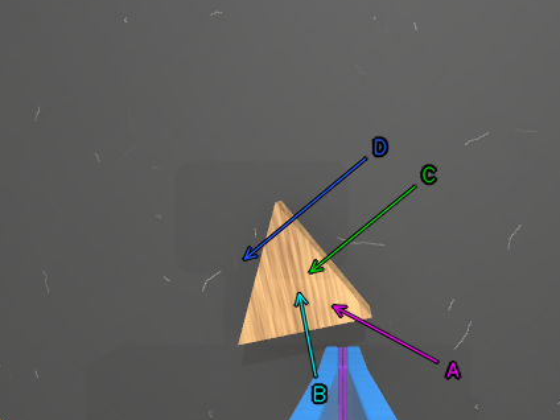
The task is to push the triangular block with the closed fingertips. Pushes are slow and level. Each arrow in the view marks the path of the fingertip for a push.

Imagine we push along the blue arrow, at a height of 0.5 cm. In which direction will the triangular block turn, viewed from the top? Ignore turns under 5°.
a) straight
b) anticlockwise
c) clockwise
b
